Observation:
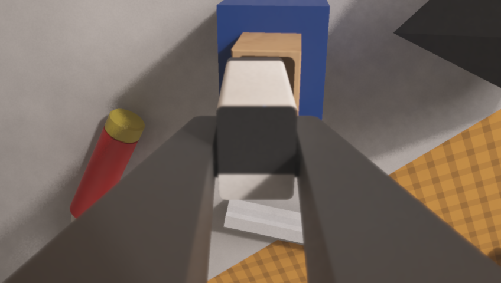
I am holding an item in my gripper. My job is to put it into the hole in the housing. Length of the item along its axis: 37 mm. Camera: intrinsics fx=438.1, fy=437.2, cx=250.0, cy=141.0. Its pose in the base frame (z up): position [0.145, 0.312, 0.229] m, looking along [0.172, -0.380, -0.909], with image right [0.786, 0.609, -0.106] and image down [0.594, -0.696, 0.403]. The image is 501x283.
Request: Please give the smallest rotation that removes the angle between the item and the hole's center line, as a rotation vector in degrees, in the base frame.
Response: [4, -5, 0]

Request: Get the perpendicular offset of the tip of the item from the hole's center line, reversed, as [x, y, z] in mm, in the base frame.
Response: [2.5, 0.9, 0.0]

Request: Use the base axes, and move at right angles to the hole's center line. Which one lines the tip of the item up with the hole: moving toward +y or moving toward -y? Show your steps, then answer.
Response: Move to the right ≈ 2.7 mm, along [0.92, 0.39, 0.00]
Move away from the viewer ≈ 0.2 mm, along [0.39, -0.92, 0.00]
y: 2.7 × 0.39 + 0.2 × -0.92 = 0.9 mm
=> +y

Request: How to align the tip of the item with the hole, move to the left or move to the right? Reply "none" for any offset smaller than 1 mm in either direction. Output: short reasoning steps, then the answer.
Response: Tip at (254, 93), hole at (265, 93)
Gap along the axis ≈ 3.2 mm
Pushed straight in, it lands at (255, 90)
Its miss has a component of 9.9 px to the left
Scale that way ≈ 3.72 px/mm
Offset = 9.9 / 3.72 = 2.7 mm
=> right

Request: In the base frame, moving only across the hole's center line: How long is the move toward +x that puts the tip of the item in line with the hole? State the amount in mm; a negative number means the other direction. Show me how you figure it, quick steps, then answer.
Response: Move to the right ≈ 2.7 mm, along [0.92, 0.39, 0.00]
Move away from the viewer ≈ 0.2 mm, along [0.39, -0.92, 0.00]
x: 2.7 × 0.92 + 0.2 × 0.39 = 2.6 mm
=> +2.6

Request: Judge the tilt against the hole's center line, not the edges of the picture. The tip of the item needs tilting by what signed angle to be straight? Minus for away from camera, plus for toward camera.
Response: +2°

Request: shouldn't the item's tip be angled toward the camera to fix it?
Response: yes

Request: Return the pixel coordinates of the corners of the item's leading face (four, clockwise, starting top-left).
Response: (226, 57), (283, 57), (281, 127), (228, 127)

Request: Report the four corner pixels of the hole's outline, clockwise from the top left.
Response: (236, 55), (295, 56), (292, 129), (237, 127)

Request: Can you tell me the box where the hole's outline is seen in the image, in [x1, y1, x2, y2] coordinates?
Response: [236, 55, 295, 129]

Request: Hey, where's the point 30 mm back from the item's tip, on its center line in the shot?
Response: (256, 139)

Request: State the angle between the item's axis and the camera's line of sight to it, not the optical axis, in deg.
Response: 18 degrees

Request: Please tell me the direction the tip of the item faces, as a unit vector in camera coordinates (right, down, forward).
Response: [0.00, -0.40, 0.91]

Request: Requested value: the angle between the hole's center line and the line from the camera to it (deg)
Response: 18 degrees

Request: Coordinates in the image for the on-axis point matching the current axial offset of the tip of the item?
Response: (264, 97)
